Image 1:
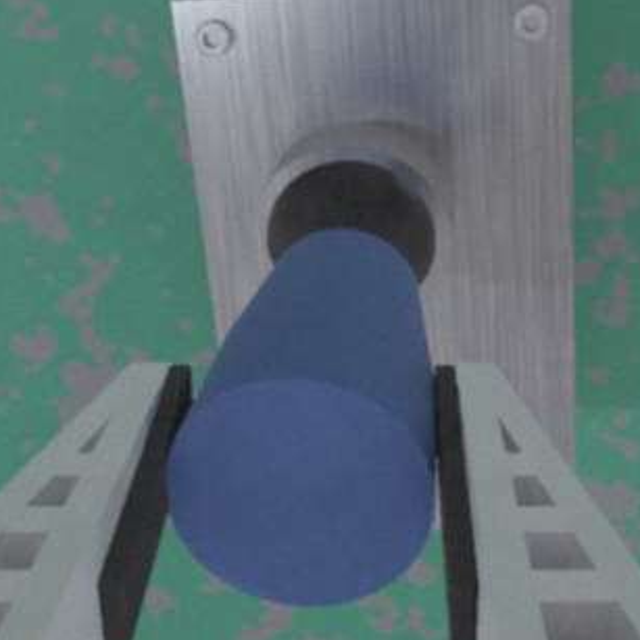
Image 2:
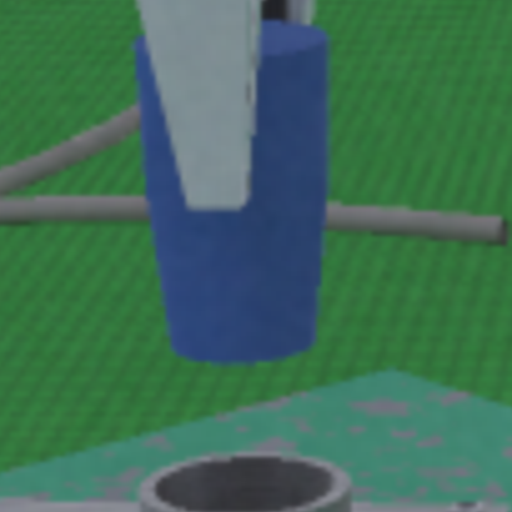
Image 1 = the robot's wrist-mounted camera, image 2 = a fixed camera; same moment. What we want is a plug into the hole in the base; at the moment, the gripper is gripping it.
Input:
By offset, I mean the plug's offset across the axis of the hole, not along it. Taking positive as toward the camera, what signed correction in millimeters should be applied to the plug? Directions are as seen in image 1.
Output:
-1.1 mm
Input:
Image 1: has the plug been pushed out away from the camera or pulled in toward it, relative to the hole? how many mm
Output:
pulled in toward the camera, 1.1 mm
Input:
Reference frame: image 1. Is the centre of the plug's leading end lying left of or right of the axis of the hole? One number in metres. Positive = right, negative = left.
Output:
0.0009
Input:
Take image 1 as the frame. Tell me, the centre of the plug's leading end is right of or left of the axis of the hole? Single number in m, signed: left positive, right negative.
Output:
-0.0009
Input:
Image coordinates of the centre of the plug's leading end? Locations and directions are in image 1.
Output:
(343, 298)
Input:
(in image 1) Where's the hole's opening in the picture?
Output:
(350, 240)
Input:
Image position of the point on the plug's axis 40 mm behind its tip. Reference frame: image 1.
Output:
(300, 490)
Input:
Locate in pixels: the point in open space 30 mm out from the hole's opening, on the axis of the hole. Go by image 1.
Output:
(326, 342)
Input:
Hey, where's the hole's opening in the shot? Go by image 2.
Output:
(244, 485)
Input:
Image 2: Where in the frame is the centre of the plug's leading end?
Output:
(243, 342)
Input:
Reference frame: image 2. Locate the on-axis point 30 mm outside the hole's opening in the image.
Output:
(235, 268)
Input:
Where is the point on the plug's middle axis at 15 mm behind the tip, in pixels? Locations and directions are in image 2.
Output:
(238, 232)
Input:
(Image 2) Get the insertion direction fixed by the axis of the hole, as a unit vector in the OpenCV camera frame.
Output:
[0.03, 0.99, 0.16]
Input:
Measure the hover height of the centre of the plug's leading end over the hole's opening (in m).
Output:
0.0201 m
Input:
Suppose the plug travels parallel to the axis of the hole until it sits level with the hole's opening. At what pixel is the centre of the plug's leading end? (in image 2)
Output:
(249, 488)
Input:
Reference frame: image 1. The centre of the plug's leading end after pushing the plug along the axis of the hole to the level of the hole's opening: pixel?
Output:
(358, 235)
